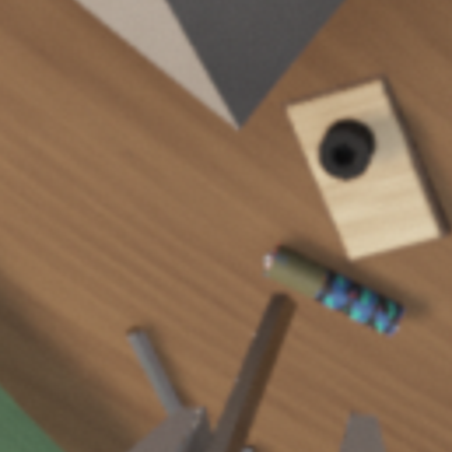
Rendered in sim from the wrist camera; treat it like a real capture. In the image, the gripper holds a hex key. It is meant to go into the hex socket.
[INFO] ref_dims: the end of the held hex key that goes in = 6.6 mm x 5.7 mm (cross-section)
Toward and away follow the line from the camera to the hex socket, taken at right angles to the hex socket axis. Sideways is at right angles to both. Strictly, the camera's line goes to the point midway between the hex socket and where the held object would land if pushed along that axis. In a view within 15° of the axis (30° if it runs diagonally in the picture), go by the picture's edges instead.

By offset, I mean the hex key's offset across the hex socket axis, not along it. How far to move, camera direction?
1.9 mm away from the camera.
